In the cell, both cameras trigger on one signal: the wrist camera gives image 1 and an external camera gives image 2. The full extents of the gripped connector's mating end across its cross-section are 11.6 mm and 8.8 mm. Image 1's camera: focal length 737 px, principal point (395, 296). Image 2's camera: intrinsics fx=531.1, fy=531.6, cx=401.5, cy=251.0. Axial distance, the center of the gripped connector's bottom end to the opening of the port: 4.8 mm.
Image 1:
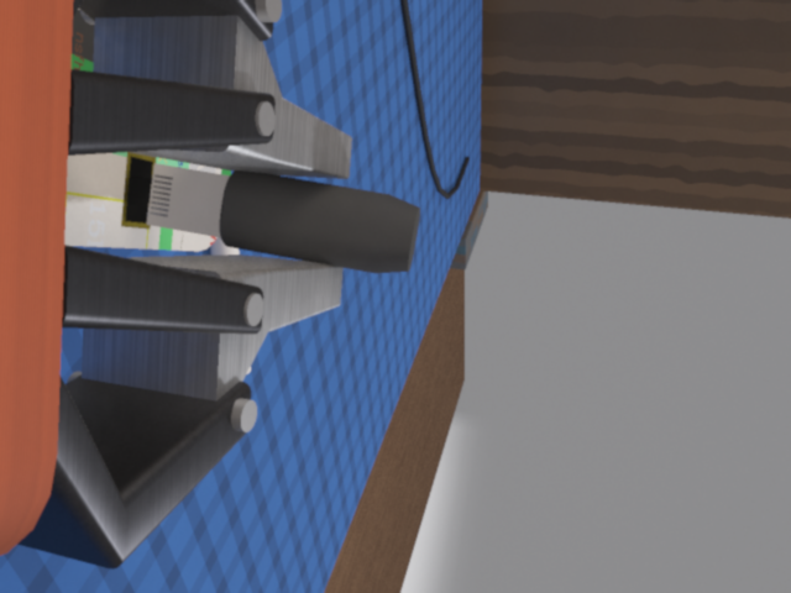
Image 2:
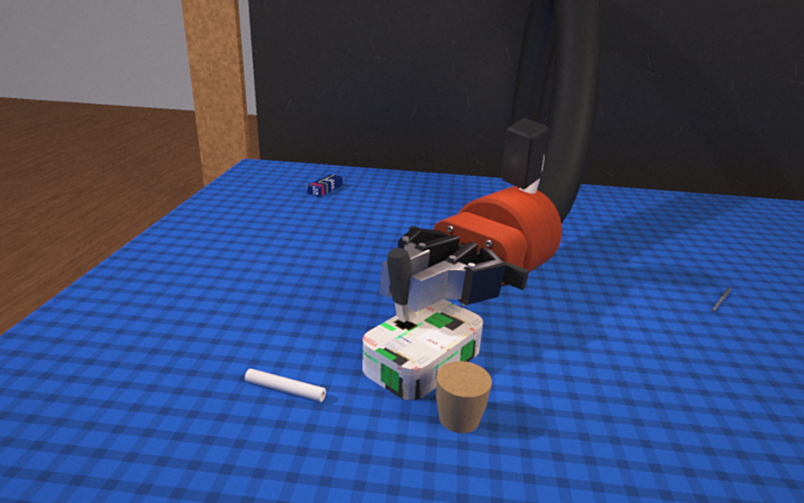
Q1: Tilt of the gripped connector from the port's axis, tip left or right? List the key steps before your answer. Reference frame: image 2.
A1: Tip at (406, 316)
50 mm back along its center line: (397, 253)
If it were straight, that would be at (410, 249)
The difference has a component of 12.2 px left
At about 1.6 px/mm, that's 12.2 / 1.6 = 7.6 mm
Its tail end leans asin(7.6 / 50) = 9° that way, so its tip points right
=> right
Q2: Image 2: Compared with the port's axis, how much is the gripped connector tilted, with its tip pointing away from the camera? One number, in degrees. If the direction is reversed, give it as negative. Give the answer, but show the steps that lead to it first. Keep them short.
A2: If it were straight, the gripped connector would be seen about 57° from end-on
It's seen about 52° from end-on
Its tail end leans 57 - 52 = 5° closer to the camera, so its tip points farther from the camera
=> 5
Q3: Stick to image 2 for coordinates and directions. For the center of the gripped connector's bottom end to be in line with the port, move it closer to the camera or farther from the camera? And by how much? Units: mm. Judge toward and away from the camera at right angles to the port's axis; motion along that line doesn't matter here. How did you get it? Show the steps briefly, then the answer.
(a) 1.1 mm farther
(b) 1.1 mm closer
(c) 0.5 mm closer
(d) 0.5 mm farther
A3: Image 2: tip at (406, 316), port at (405, 323)
Image 1: tip at (157, 194), port at (139, 190)
Let g be the gap along the axis, d the offset away from image 2's camera, and s the offset to the right in image 2
s ≈ 0.4 mm
In image 2 it looks 4.6 mm out along the axis: 0.83 g + 0.55 d = 4.6
In image 1 it looks 3.3 mm out along the axis: 0.82 g - 0.45 d - 0.34 s = 3.3
Solving: g = 4.8 mm, d = 1.1 mm
=> b
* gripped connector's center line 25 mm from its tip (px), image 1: (283, 216)
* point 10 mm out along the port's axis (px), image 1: (184, 195)
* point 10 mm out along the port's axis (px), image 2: (406, 311)
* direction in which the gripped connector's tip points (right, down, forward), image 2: [0.11, 0.85, 0.51]
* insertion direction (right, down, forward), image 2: [-0.04, 0.90, 0.44]
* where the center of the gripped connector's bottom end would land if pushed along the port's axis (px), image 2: (406, 322)
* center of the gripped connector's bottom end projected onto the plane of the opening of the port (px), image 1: (135, 192)
